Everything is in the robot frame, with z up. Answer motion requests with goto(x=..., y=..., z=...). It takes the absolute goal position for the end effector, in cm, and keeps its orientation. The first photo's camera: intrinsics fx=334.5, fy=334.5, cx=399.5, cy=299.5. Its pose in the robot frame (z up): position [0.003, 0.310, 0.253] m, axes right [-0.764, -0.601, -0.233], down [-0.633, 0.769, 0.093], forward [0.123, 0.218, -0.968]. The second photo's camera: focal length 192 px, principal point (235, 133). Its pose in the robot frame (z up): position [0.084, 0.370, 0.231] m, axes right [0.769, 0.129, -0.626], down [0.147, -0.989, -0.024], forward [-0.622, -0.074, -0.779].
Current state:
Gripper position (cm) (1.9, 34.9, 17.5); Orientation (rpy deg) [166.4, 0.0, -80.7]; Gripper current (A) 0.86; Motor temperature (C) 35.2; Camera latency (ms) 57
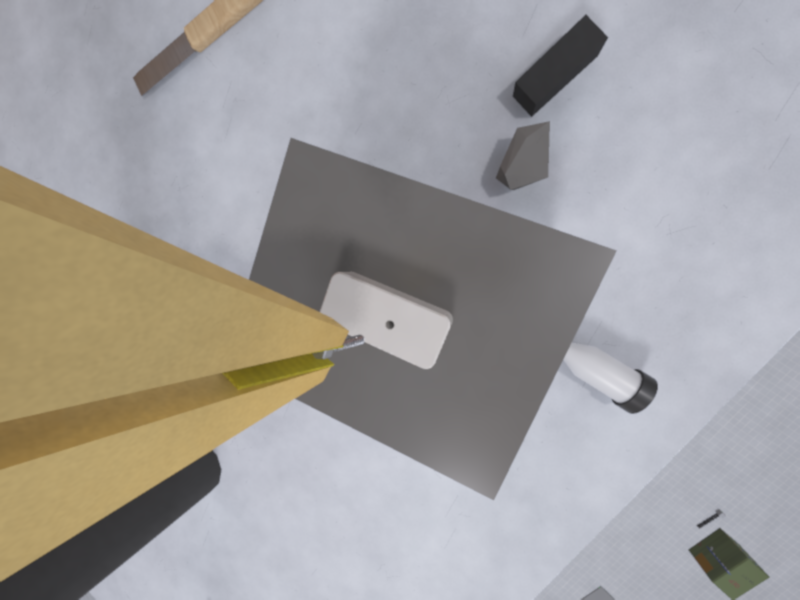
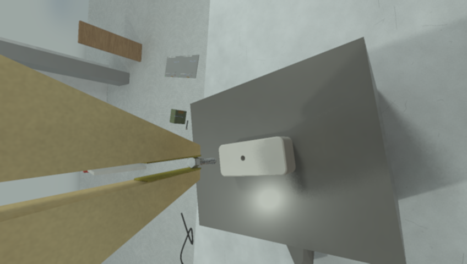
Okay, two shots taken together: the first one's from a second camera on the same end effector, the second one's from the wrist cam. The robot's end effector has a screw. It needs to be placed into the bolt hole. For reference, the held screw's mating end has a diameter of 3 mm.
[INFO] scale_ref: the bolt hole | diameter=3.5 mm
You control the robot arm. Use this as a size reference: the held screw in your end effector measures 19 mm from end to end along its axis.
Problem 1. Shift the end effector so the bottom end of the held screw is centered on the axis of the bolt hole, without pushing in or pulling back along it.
goto(x=1.8, y=34.8, z=17.5)
